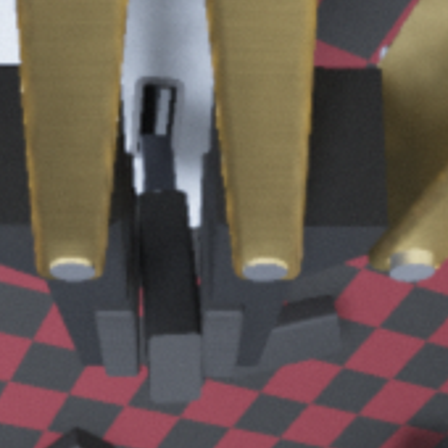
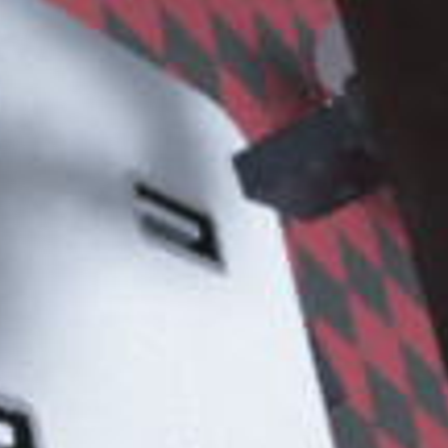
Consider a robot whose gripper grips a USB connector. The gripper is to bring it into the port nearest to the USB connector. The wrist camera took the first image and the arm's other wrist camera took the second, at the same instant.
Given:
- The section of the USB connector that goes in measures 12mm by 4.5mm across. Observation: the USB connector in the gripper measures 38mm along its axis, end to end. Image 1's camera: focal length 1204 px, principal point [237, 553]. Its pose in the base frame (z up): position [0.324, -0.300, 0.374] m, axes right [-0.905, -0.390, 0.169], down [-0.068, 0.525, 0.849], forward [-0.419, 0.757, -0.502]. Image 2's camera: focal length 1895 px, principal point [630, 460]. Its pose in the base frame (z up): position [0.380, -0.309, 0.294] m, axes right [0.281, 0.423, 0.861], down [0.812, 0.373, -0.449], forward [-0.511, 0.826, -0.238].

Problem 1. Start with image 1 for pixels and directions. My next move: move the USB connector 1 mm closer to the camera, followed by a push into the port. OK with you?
Not yet. Tilt the USB connector's tail end 4° left, pivoting on its tip. Roll it 6° clockwise, as seen from its tail end. Then make that move, and guide it straight in.

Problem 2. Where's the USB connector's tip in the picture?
[156, 167]

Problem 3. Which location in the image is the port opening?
[156, 120]

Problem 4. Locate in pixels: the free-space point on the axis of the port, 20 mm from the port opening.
[157, 215]

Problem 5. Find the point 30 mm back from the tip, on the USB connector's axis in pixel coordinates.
[171, 324]

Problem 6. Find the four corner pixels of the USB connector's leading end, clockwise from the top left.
[139, 134], [171, 132], [172, 198], [141, 200]

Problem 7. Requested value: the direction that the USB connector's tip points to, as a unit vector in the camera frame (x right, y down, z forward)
[-0.10, -0.85, 0.51]

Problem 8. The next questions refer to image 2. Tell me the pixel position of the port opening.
[178, 224]

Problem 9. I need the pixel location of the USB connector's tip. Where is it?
[269, 191]

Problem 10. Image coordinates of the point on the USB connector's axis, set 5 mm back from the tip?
[317, 167]

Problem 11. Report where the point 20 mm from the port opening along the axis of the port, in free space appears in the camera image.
[373, 140]

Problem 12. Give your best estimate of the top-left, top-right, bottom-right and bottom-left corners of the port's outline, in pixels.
[132, 178], [210, 217], [222, 266], [143, 231]

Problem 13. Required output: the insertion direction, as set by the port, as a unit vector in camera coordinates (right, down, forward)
[-0.90, 0.33, 0.27]

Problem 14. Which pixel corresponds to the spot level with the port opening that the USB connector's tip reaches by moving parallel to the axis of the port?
[186, 227]

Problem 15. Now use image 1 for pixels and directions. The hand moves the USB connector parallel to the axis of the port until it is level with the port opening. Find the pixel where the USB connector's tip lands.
[156, 127]

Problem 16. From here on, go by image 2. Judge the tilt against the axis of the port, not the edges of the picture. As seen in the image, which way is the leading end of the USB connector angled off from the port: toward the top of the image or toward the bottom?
bottom
